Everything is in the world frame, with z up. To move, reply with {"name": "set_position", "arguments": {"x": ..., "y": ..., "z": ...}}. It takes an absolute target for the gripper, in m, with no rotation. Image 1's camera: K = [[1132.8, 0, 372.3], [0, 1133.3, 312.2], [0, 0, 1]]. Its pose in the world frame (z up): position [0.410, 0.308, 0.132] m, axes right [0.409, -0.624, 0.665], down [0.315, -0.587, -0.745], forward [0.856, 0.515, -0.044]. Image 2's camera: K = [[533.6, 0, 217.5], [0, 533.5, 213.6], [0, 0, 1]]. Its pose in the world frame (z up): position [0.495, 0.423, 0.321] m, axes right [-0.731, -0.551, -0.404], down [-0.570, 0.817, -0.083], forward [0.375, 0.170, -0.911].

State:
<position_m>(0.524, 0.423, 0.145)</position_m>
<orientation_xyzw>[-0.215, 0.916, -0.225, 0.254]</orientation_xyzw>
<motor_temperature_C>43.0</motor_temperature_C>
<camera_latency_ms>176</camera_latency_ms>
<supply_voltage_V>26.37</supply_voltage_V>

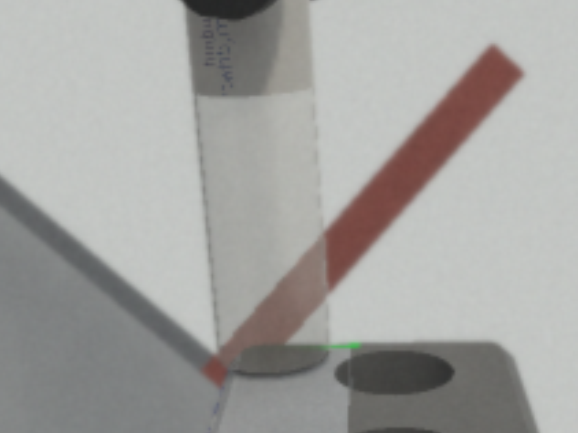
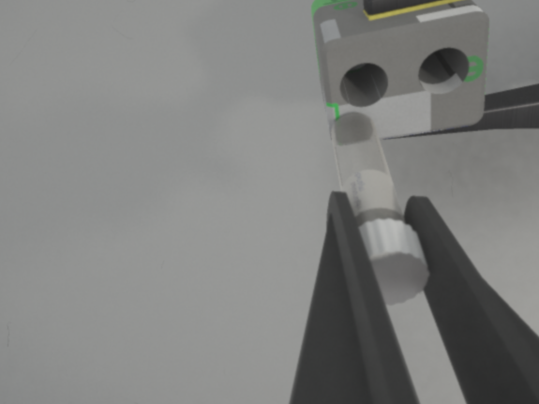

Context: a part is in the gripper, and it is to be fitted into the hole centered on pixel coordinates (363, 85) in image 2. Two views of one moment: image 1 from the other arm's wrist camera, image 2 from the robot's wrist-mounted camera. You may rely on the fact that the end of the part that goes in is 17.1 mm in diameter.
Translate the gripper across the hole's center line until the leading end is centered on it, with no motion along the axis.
{"name": "set_position", "arguments": {"x": 0.527, "y": 0.408, "z": 0.156}}
